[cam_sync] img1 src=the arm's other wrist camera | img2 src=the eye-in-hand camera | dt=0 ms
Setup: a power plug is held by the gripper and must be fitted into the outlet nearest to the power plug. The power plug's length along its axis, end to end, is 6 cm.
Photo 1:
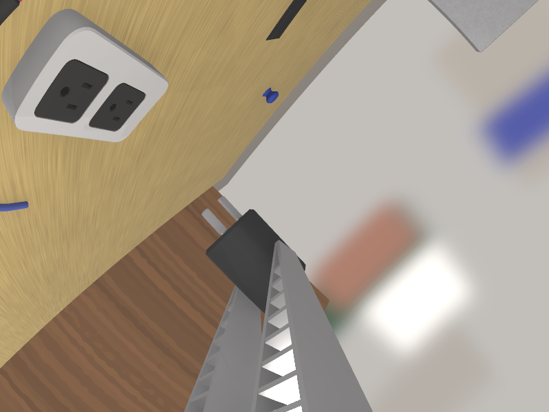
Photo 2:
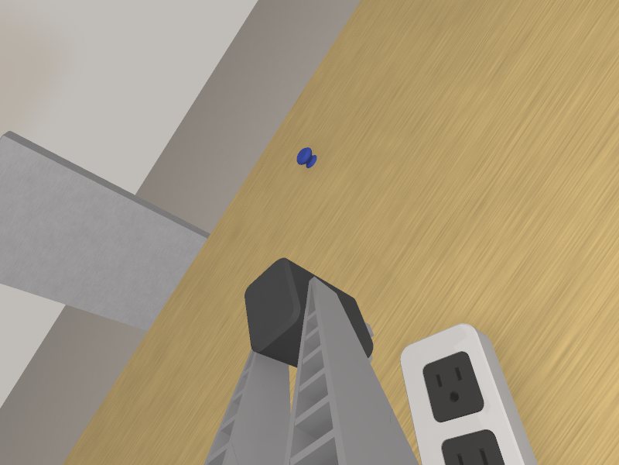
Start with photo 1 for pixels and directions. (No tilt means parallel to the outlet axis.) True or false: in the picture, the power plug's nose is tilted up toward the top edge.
True
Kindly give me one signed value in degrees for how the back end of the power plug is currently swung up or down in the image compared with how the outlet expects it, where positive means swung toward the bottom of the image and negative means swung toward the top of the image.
+2°
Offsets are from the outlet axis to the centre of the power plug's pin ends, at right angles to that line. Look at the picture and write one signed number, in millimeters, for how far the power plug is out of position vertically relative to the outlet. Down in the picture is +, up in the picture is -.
+1 mm
